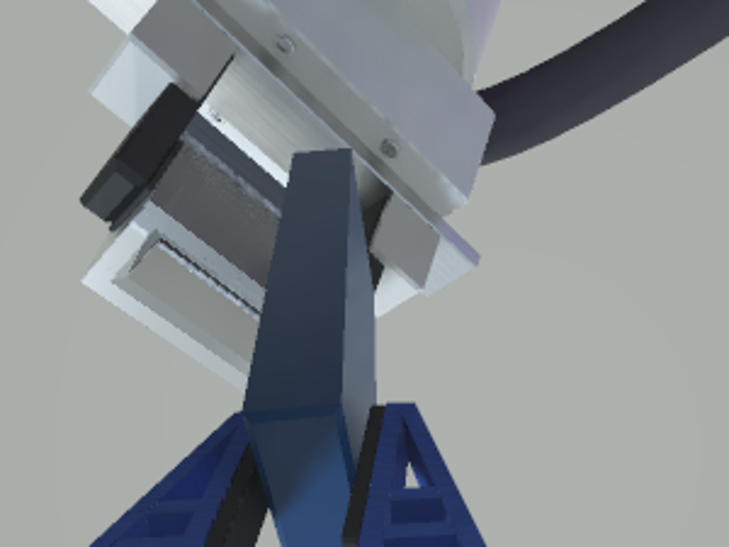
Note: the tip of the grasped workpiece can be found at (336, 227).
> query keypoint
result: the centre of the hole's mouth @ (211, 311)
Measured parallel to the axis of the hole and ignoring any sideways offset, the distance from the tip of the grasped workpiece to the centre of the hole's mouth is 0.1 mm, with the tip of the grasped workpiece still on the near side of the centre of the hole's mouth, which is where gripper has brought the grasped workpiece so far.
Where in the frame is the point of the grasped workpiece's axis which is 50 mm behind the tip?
(327, 362)
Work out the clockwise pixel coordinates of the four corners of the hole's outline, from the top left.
(158, 241), (291, 340), (257, 373), (124, 281)
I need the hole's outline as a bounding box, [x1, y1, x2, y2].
[124, 241, 291, 373]
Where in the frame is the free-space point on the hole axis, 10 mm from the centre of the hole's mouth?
(203, 336)
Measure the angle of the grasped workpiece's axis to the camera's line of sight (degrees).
24 deg
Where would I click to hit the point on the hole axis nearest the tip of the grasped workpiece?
(210, 312)
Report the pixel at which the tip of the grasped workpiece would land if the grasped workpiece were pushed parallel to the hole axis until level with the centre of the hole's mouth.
(336, 227)
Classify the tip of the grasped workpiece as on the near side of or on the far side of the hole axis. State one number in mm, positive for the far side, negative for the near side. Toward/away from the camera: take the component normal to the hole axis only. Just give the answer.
-25
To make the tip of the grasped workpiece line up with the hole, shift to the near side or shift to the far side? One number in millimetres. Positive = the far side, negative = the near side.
+25
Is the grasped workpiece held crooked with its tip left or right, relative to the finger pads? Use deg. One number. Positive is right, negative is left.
-6
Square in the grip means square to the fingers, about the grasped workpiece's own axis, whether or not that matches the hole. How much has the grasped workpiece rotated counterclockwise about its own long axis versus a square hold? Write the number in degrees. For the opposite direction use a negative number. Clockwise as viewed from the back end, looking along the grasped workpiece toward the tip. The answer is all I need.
0
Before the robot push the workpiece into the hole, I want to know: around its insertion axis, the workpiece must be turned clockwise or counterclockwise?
Counterclockwise
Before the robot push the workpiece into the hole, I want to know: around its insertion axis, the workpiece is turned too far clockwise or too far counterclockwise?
Too far clockwise
